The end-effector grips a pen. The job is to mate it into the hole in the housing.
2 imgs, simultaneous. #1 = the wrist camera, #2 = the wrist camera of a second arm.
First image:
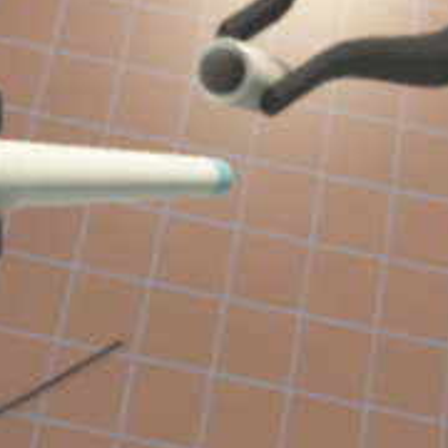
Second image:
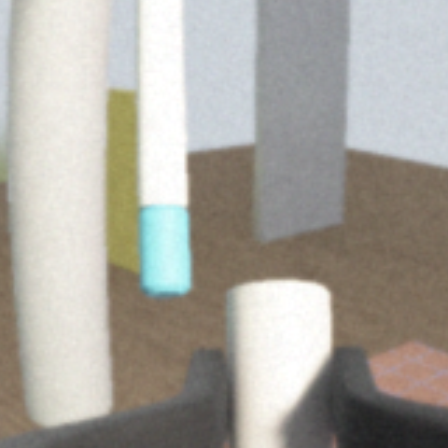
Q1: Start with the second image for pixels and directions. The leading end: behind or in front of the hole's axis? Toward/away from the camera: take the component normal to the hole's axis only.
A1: Behind
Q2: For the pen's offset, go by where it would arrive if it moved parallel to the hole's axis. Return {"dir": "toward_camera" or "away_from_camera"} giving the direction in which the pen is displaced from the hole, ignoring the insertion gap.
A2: {"dir": "away_from_camera"}
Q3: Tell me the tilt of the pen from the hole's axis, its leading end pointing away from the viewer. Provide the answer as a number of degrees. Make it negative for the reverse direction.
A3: 3
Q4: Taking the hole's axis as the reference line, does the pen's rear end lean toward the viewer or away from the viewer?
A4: Toward
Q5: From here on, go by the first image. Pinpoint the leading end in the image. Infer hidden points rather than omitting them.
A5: (215, 177)
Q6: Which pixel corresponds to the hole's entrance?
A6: (222, 71)
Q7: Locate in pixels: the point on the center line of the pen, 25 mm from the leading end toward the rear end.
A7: (186, 177)
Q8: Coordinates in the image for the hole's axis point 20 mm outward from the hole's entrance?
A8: (194, 62)
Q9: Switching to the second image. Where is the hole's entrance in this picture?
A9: (277, 292)
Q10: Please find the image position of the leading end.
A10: (165, 294)
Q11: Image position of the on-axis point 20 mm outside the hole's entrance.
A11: (274, 163)
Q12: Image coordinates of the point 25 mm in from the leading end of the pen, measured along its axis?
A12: (160, 151)
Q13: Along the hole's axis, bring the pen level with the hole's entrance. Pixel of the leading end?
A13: (165, 315)
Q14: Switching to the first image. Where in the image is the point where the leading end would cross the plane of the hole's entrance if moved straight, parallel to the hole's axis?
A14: (219, 177)
